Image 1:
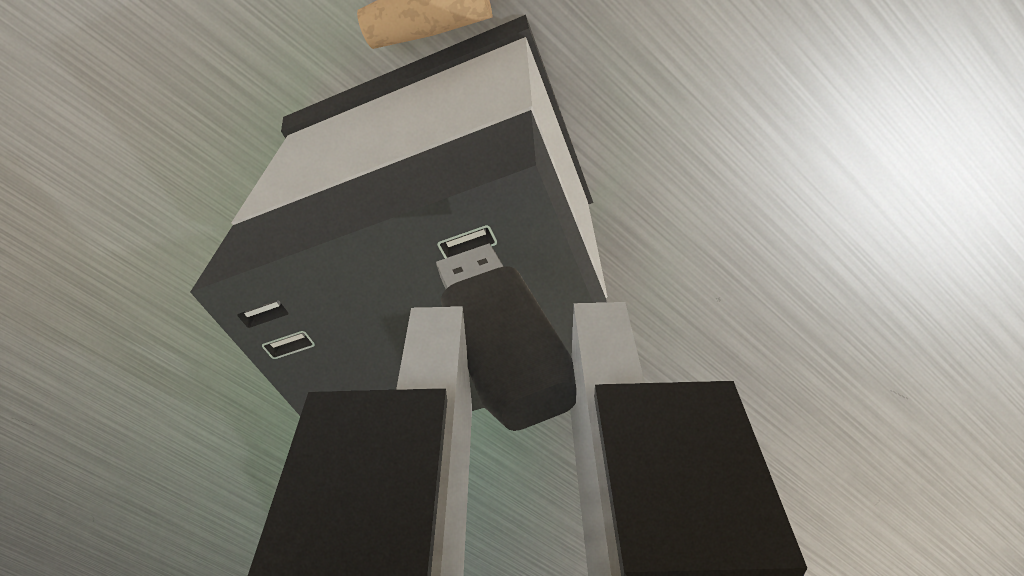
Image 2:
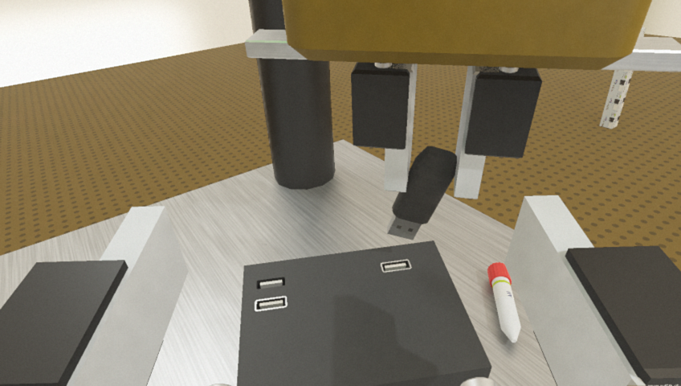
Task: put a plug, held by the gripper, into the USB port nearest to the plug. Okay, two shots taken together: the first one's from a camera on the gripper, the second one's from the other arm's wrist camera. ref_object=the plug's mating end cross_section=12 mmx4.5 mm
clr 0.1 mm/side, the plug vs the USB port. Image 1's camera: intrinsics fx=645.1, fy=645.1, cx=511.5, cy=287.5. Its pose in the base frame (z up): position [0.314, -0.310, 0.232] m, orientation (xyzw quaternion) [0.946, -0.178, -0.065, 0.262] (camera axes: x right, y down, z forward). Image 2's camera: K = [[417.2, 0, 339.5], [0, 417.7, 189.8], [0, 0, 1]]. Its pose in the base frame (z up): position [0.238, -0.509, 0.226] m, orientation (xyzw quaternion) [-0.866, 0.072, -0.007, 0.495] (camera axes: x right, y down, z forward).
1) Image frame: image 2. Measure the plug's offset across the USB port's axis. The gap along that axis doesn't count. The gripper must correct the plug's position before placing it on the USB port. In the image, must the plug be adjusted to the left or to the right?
To the left

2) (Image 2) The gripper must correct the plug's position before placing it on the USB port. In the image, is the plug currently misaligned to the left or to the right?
To the right

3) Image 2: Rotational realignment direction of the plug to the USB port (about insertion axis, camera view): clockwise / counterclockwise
counterclockwise

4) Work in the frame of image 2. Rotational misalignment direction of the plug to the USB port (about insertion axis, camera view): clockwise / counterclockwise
clockwise

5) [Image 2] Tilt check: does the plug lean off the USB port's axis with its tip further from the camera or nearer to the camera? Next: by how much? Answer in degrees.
further, 0.1°

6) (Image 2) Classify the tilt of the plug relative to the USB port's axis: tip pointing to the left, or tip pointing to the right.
left

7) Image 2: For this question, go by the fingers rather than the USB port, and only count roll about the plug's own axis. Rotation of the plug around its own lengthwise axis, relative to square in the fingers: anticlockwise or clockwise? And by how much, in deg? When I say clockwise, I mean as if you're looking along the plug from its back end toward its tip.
anticlockwise, 9.0°

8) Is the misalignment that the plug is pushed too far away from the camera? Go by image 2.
Yes

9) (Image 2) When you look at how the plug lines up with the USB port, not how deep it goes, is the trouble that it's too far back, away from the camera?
Yes
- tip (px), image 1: [465, 260]
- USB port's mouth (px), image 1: [467, 243]
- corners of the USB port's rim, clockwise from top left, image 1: [439, 243], [487, 226], [495, 242], [447, 259]
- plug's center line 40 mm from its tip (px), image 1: [530, 387]
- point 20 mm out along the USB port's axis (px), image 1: [462, 295]
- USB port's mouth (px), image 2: [395, 265]
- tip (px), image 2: [399, 233]
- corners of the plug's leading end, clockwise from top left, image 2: [386, 227], [412, 233], [412, 240], [387, 234]
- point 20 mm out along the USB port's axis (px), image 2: [397, 233]
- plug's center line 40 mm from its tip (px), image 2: [437, 162]
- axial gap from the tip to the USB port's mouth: 15 mm
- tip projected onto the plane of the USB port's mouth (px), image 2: [398, 257]
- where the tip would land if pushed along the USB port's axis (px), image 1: [468, 223]

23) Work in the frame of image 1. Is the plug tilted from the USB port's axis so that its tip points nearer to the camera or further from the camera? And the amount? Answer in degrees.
further, 3.8°

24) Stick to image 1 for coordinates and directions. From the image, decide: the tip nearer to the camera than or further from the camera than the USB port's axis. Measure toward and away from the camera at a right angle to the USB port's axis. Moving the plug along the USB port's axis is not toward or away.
nearer
